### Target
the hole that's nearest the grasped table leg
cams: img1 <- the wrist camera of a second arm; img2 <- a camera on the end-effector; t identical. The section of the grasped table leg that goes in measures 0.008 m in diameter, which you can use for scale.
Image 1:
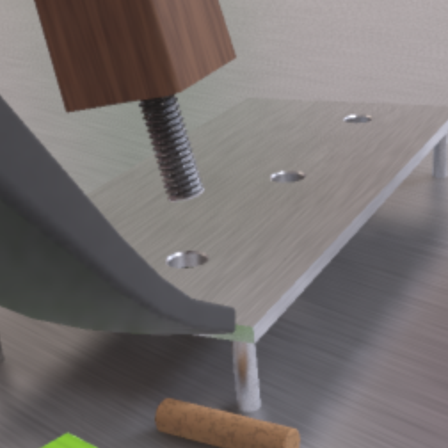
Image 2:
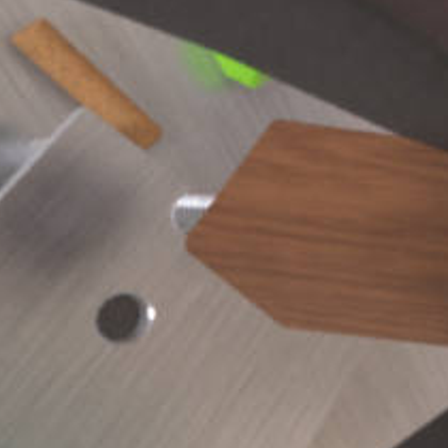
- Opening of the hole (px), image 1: (187, 259)
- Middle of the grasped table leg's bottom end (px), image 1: (186, 195)
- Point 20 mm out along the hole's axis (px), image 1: (177, 176)
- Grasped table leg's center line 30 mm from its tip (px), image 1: (141, 46)
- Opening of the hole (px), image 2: (124, 318)
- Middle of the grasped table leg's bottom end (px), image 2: (191, 213)
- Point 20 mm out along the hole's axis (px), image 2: (177, 327)
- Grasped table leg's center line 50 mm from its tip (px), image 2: (409, 241)
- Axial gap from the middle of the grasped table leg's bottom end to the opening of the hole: 22.4 mm
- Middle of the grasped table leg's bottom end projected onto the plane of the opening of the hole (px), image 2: (131, 212)
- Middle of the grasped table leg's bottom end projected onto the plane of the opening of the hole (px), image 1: (198, 294)

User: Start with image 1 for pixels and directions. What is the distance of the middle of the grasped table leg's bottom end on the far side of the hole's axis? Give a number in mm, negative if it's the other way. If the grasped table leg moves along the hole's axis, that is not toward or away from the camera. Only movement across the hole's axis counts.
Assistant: -20.2

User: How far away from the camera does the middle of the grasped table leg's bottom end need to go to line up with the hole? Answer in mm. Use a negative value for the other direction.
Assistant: 20.2

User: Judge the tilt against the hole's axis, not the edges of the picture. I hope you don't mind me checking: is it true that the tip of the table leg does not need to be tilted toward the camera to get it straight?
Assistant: Yes

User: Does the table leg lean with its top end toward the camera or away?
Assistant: away

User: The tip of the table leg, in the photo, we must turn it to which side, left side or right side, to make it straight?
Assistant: left

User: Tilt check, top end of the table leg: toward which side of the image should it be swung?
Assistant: Right
